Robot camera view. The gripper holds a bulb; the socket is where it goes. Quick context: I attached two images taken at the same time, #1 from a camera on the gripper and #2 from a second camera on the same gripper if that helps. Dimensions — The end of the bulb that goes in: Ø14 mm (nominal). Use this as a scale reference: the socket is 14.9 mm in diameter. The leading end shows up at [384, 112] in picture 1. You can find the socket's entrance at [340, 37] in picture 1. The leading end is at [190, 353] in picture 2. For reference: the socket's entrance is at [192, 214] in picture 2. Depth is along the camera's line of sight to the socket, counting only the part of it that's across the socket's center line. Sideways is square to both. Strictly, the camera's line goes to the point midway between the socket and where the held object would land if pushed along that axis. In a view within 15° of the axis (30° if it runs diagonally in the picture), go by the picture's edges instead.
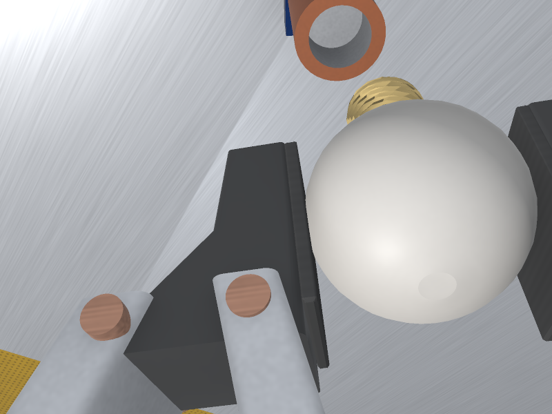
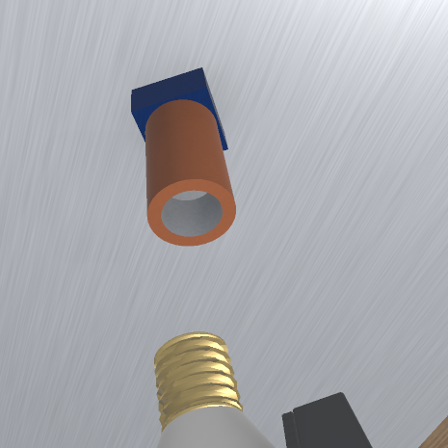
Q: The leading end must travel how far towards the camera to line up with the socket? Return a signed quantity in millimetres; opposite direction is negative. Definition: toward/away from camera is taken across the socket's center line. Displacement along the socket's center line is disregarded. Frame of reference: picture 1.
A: 2.2
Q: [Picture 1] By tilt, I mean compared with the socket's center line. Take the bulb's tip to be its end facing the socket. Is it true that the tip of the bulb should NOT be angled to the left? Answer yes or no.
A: no
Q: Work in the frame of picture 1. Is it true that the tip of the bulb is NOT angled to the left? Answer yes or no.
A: yes
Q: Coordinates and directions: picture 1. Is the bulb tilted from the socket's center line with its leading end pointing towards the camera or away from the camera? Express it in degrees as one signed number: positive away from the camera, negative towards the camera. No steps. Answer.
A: 3.6
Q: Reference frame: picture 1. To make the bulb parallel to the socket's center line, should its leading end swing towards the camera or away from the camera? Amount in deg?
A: towards, 3.6°
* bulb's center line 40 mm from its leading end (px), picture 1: [427, 254]
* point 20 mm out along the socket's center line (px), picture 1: [352, 70]
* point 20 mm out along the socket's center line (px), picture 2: [200, 277]
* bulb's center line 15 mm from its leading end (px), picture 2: [205, 435]
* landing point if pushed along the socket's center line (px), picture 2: [177, 215]
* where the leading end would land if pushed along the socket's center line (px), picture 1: [354, 40]
